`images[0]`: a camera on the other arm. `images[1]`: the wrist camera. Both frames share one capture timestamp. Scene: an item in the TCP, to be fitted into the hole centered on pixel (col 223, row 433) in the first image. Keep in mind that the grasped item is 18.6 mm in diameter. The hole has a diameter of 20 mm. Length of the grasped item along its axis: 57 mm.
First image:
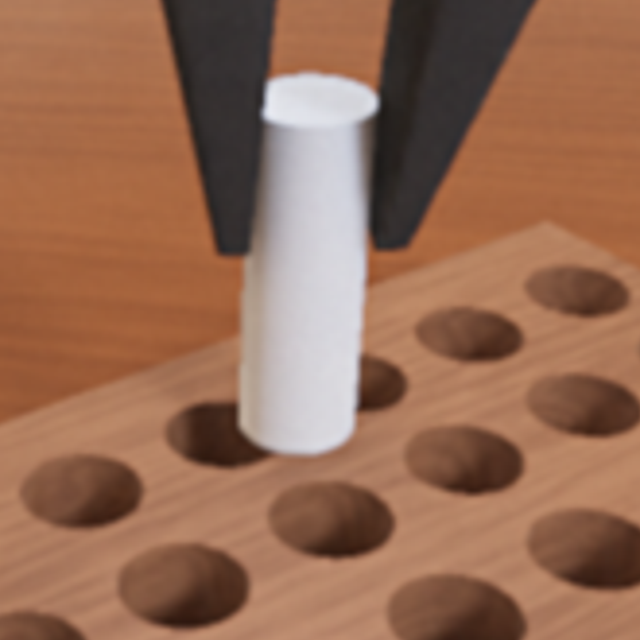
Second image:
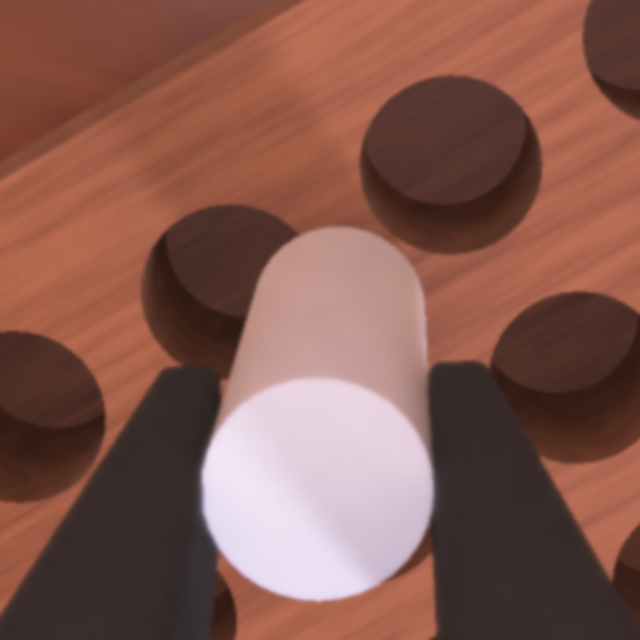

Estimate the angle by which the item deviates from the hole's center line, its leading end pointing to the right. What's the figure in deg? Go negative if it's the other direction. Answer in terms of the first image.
1
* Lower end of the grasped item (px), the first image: (295, 425)
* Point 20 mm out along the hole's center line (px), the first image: (226, 331)
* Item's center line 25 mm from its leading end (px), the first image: (302, 293)
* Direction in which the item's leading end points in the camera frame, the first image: [0.02, 0.82, 0.57]
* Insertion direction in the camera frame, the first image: [0.01, 0.81, 0.58]
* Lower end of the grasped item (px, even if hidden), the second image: (339, 308)
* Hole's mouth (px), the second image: (231, 292)
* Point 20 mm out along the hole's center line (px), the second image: (215, 345)
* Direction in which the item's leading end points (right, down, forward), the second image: [0.00, -0.16, 0.99]
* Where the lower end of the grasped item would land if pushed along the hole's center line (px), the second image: (339, 303)
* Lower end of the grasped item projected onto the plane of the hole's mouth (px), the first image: (295, 435)
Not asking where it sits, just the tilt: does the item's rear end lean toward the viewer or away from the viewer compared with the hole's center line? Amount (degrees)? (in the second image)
1° toward
